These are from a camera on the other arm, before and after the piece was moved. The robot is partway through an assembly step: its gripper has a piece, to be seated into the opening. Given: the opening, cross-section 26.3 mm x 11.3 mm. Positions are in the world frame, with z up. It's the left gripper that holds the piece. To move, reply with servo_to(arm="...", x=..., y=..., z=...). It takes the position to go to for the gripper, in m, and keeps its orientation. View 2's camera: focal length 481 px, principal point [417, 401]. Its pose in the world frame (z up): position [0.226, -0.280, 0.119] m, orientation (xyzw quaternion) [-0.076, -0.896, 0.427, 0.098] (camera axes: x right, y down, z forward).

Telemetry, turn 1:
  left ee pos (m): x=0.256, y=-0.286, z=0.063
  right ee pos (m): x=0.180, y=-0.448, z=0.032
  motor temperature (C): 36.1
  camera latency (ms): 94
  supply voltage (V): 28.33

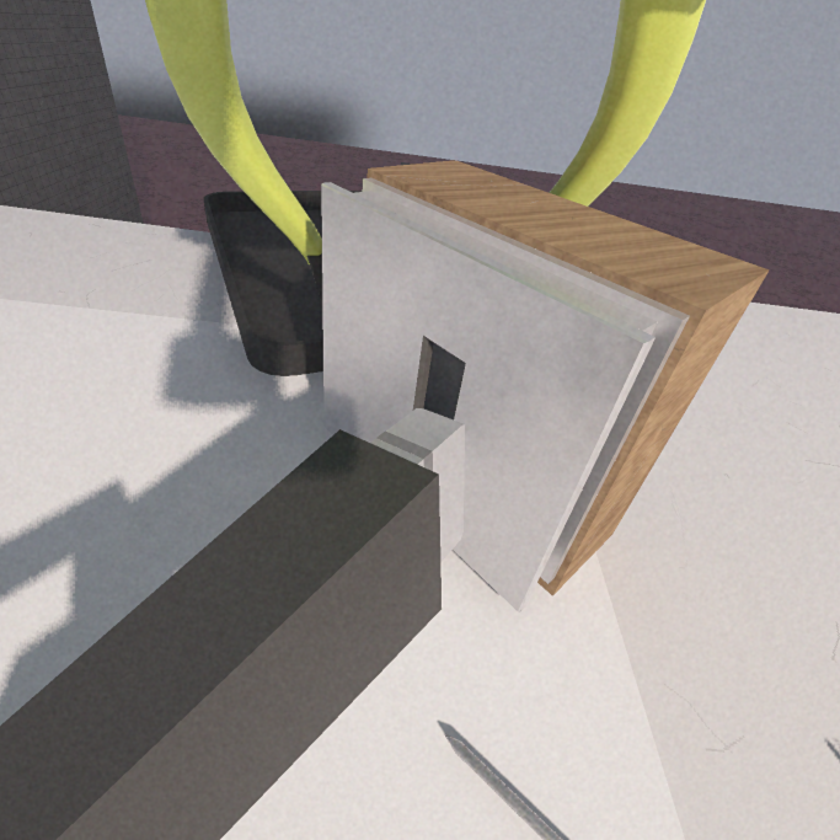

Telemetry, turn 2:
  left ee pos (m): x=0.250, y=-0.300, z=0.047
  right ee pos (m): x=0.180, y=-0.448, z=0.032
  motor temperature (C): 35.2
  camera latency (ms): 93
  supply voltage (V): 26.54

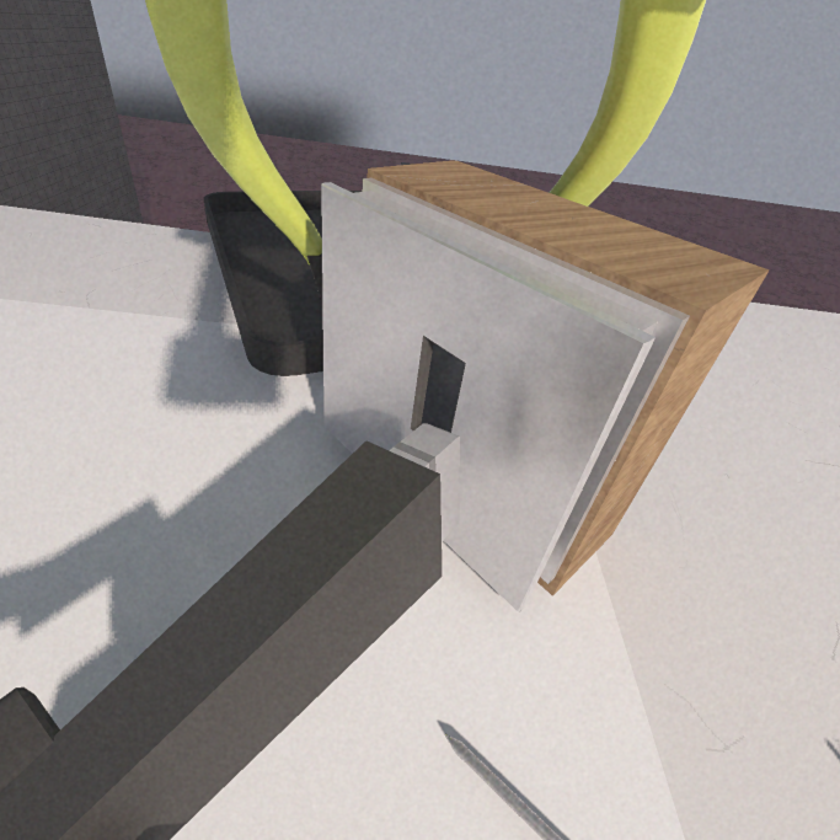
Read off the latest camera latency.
93 ms
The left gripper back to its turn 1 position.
servo_to(arm="left", x=0.256, y=-0.286, z=0.063)
